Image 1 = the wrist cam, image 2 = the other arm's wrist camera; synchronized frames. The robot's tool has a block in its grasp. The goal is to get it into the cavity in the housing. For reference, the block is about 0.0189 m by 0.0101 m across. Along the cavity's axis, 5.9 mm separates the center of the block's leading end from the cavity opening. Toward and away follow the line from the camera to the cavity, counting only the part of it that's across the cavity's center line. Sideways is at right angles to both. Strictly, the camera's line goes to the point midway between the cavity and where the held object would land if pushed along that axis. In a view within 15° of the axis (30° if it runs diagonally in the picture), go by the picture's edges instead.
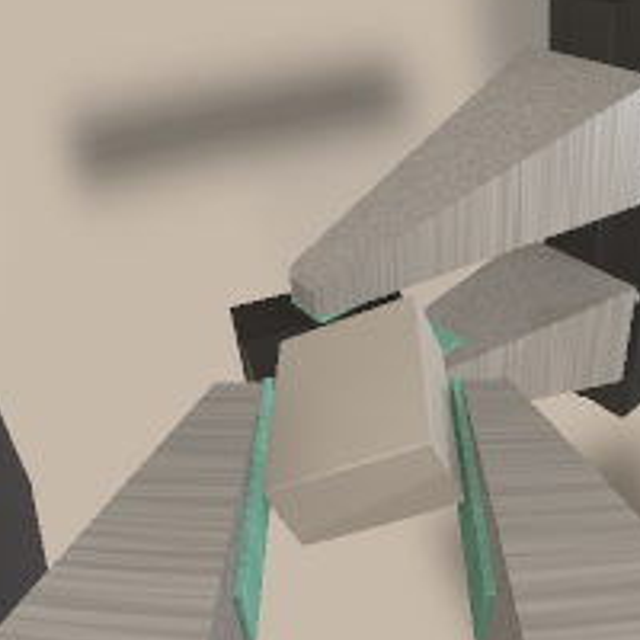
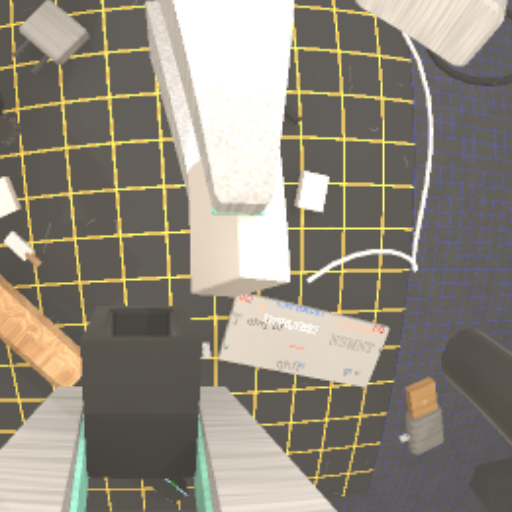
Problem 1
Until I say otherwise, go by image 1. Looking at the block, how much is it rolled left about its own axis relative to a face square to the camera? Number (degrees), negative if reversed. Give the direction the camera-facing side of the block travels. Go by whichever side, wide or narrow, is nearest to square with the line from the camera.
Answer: +22
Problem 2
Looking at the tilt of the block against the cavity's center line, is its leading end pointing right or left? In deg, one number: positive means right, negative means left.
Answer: +18
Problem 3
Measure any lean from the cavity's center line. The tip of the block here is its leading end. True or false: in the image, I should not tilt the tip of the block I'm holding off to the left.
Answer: False
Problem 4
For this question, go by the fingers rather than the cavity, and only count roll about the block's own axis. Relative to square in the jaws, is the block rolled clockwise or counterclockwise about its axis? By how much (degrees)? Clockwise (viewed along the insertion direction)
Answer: 22° counterclockwise
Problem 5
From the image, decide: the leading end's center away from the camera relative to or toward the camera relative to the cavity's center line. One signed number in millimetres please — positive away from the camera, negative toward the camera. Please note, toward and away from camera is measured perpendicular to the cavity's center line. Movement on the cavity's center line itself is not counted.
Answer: -16.4
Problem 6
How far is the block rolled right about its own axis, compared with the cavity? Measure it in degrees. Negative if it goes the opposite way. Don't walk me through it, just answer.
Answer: -18
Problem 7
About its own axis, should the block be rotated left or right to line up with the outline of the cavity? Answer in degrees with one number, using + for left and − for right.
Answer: -18
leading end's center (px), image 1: (361, 346)
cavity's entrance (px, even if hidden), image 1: (357, 416)
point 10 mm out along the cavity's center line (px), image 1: (380, 460)
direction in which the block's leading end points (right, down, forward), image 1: [0.00, -0.53, 0.85]
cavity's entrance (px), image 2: (141, 320)
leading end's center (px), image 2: (237, 288)
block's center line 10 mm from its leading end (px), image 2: (235, 234)
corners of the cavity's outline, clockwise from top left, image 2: (112, 309), (169, 309), (177, 334), (104, 334)
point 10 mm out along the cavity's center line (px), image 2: (141, 264)
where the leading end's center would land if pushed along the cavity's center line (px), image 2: (236, 320)
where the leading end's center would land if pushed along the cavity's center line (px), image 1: (347, 323)
